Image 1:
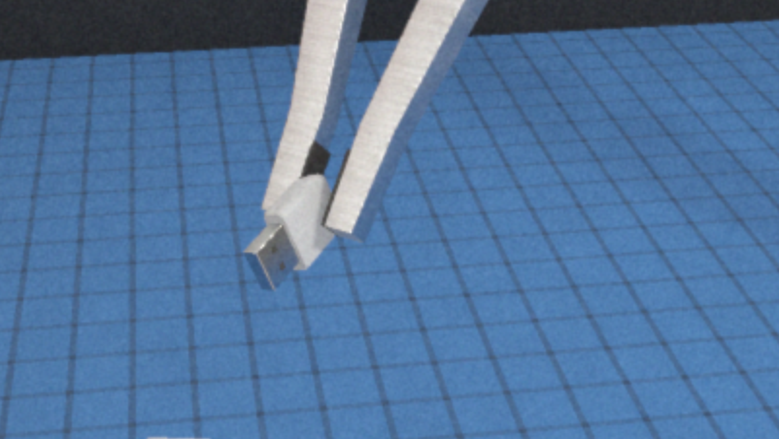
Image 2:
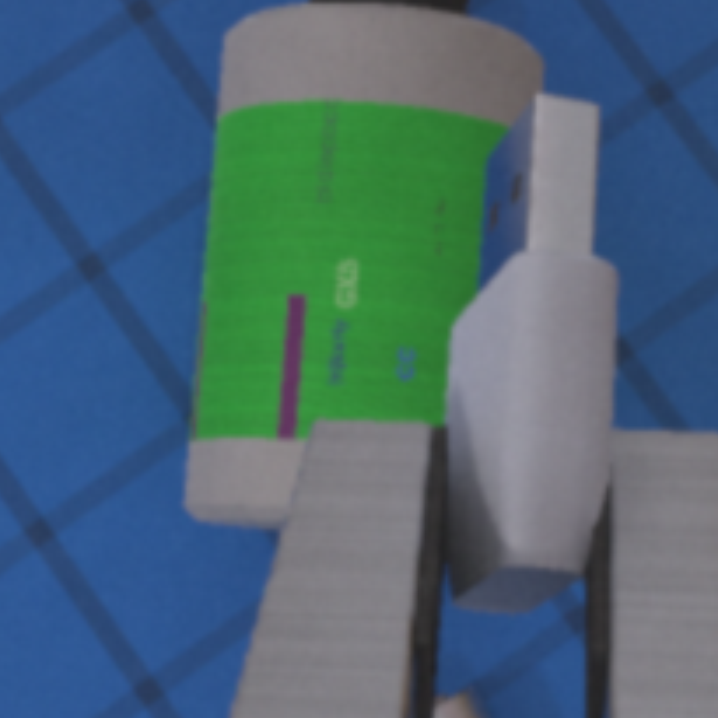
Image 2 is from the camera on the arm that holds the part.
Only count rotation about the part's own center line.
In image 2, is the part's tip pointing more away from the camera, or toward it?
Away
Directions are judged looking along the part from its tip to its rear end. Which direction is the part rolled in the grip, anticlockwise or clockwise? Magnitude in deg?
16 deg anticlockwise
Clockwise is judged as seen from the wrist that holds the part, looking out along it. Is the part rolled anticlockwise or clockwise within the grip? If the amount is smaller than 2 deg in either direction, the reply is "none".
Clockwise
